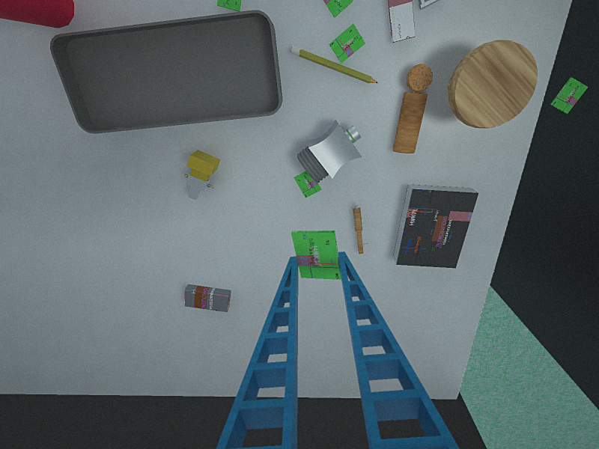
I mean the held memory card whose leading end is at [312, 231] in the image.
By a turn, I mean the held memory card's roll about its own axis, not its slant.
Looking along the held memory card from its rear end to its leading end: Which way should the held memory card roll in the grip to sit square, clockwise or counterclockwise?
clockwise

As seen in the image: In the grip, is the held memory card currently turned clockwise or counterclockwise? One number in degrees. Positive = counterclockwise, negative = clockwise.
-16

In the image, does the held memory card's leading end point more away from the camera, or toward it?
toward
